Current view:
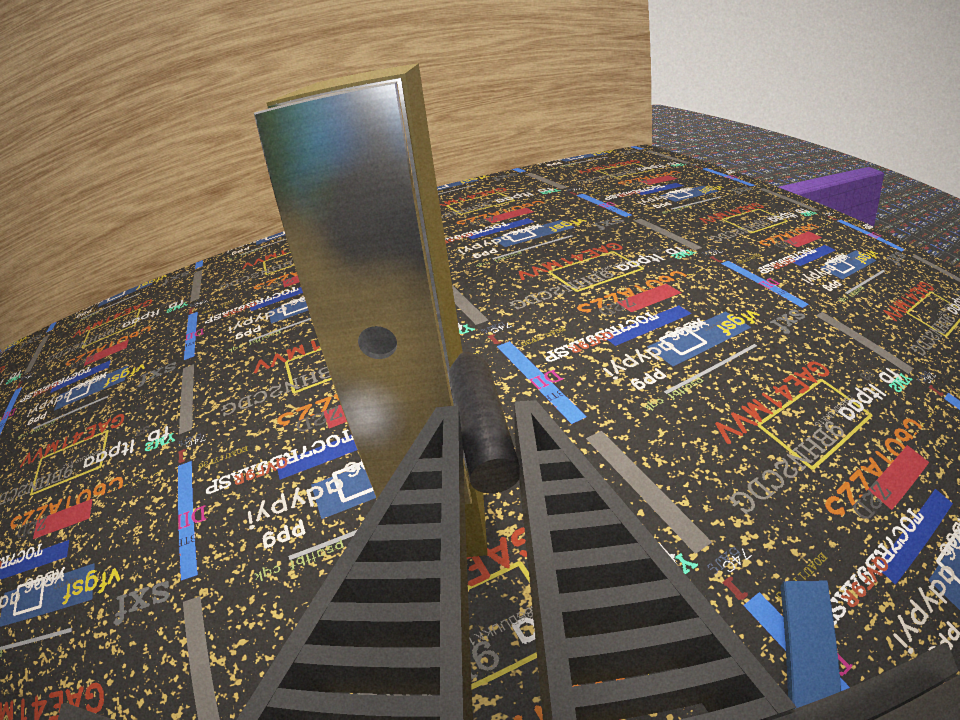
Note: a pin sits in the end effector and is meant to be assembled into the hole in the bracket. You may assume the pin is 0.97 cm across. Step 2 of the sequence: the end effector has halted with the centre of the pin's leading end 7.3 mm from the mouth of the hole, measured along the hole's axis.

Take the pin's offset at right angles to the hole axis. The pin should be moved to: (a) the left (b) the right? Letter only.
a
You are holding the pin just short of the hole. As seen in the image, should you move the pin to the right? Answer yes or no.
No
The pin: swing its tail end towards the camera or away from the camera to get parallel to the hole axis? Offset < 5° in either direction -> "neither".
neither
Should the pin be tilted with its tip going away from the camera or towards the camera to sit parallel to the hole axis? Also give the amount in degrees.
Towards, 1°
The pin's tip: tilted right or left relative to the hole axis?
Left
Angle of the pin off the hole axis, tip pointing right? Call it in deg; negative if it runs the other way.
-7
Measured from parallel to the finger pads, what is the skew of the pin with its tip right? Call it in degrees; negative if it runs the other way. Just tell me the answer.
-8
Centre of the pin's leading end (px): (465, 358)
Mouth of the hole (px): (377, 342)
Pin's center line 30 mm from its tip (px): (487, 445)
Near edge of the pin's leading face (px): (466, 351)
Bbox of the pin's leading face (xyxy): [457, 351, 473, 365]
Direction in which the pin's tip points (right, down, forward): [-0.17, -0.57, 0.80]
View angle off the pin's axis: 36°
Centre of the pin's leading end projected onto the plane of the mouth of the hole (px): (465, 341)
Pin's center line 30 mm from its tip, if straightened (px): (469, 447)
